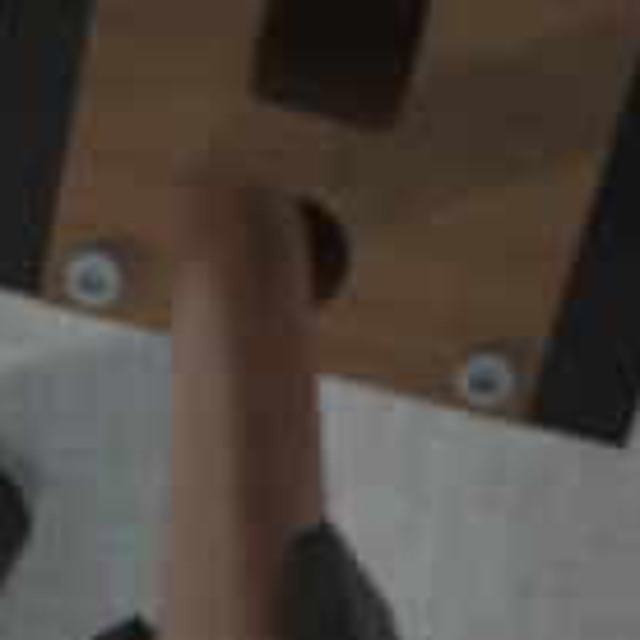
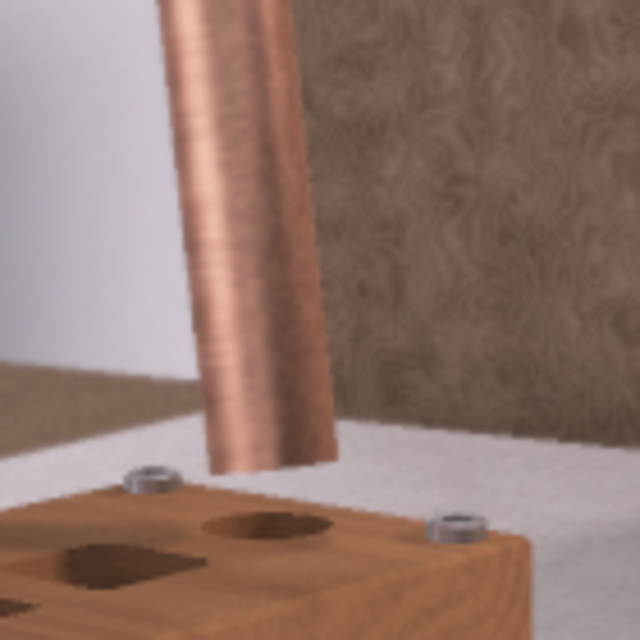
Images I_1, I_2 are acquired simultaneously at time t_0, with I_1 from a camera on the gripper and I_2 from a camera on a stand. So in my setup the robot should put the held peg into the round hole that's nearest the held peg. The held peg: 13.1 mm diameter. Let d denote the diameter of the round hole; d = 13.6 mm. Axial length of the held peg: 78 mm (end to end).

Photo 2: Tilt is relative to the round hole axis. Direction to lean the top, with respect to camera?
Toward the camera.
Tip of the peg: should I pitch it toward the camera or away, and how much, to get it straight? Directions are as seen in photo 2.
Away, 7°
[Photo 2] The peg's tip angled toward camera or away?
toward
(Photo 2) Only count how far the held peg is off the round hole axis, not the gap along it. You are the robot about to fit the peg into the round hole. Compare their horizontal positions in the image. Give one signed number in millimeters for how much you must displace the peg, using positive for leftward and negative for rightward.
+0.8 mm
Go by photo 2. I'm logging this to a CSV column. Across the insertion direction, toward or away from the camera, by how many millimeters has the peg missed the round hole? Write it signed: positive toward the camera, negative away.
5.9
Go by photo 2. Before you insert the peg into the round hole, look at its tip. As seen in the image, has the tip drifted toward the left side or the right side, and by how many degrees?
The right side, 5 degrees
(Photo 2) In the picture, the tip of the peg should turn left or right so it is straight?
left
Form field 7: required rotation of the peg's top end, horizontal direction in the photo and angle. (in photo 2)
Right, 5°
